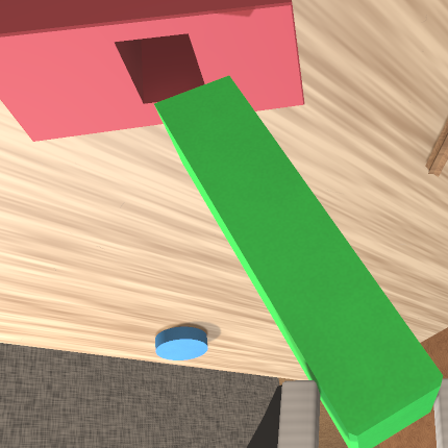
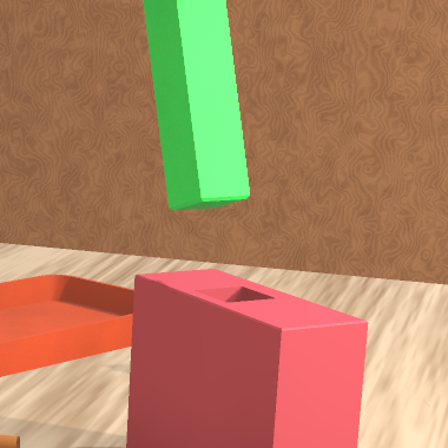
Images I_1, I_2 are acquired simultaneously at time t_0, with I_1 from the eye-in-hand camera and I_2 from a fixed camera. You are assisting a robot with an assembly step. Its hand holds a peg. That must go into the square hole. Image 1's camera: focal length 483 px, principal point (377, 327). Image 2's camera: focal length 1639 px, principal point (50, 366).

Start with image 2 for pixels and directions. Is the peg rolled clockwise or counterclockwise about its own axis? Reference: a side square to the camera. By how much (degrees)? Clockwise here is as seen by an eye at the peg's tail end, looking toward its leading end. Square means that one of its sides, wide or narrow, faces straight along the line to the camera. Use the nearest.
35° counterclockwise
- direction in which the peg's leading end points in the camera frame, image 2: [0.12, 0.99, -0.02]
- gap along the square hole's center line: 32.1 mm
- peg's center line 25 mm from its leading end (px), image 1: (239, 175)
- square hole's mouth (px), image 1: (164, 70)
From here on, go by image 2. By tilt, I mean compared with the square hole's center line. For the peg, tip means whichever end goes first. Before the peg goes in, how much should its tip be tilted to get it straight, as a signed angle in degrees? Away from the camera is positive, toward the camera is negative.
+15°
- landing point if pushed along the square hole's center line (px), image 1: (195, 49)
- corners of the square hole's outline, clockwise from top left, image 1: (113, 42), (188, 33), (208, 95), (143, 104)
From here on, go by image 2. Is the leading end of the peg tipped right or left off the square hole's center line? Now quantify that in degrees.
11° right
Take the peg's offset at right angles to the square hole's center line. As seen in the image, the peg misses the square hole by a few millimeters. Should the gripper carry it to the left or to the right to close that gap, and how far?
To the right, 11.4 mm
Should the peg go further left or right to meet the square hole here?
right
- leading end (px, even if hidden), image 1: (203, 119)
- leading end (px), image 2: (209, 204)
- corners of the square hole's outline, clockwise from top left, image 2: (193, 290), (242, 286), (276, 298), (226, 302)
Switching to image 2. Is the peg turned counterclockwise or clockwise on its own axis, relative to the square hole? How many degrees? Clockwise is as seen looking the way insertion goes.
1° counterclockwise
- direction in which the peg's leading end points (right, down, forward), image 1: [-0.52, -0.77, 0.36]
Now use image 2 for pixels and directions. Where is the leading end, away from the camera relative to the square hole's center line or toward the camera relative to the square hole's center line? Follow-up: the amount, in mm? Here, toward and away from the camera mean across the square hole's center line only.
6.4 mm away
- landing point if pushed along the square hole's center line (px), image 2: (204, 289)
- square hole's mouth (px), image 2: (234, 294)
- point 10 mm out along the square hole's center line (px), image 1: (166, 91)
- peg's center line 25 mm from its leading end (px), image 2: (201, 138)
